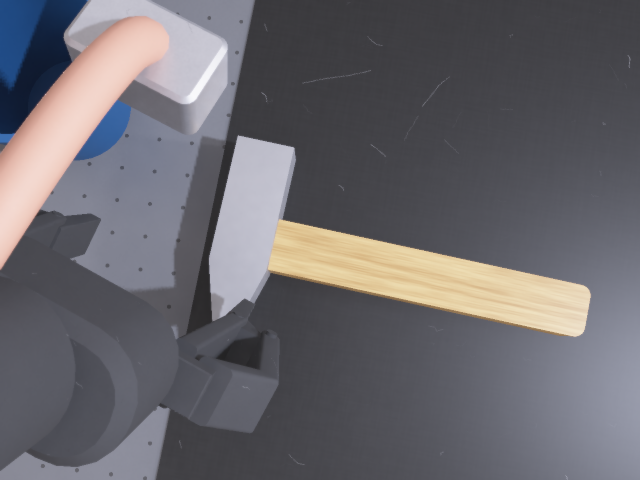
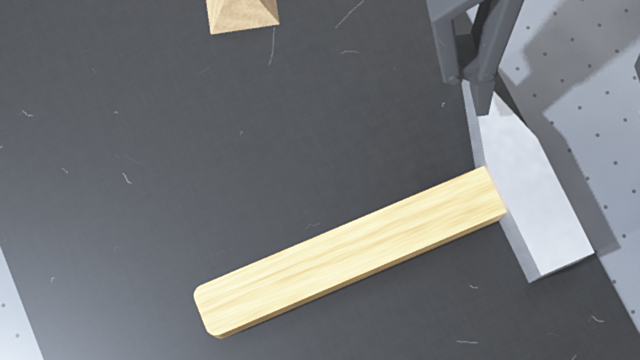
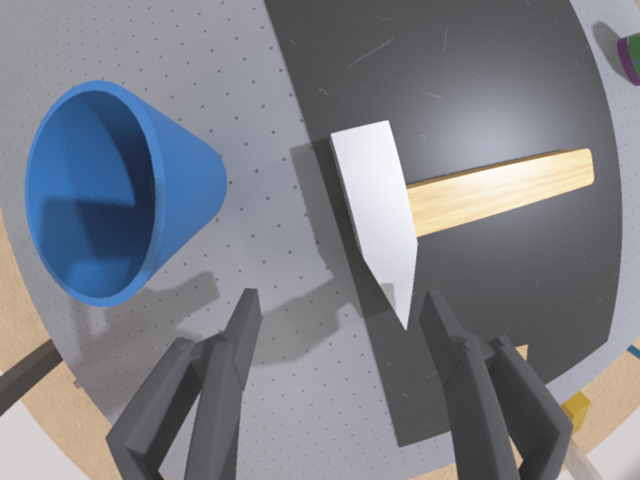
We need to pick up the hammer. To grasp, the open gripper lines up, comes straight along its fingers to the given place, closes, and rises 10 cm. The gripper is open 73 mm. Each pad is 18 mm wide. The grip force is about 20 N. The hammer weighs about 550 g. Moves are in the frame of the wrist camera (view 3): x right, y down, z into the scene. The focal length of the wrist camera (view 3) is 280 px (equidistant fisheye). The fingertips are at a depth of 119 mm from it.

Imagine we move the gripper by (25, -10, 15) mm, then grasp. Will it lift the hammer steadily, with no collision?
No.
